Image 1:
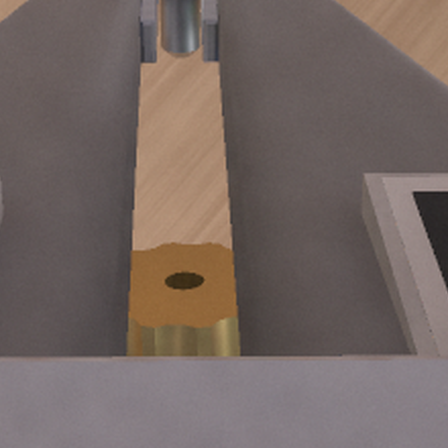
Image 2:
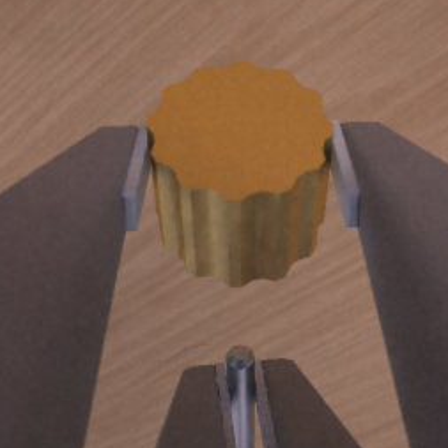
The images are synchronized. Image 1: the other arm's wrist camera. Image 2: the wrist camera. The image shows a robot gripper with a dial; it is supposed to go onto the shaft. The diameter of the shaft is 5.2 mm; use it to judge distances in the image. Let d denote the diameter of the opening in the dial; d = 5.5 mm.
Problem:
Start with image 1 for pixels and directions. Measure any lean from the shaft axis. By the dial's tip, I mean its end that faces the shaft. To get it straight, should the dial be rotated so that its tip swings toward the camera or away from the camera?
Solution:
Toward the camera
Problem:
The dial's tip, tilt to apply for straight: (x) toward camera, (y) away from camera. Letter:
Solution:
x
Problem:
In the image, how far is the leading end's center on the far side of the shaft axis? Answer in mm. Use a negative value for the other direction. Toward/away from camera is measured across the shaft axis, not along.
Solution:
+1.1
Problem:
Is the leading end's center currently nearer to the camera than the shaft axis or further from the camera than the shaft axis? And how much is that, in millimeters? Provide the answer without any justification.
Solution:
Further, 1.1 mm
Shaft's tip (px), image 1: [181, 53]
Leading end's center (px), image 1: [184, 280]
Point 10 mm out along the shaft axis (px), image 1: [183, 126]
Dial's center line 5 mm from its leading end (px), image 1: [185, 317]
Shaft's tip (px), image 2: [240, 352]
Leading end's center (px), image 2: [239, 213]
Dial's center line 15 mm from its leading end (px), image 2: [239, 152]
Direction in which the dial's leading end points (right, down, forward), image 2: [0.03, 0.74, 0.67]
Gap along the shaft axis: 32.8 mm
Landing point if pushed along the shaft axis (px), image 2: [242, 347]
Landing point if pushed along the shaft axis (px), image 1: [176, 50]
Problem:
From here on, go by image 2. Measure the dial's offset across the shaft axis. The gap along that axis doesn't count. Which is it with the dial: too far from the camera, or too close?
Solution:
Too far from the camera, 1.2 mm.
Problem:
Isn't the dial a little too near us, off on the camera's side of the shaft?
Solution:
No
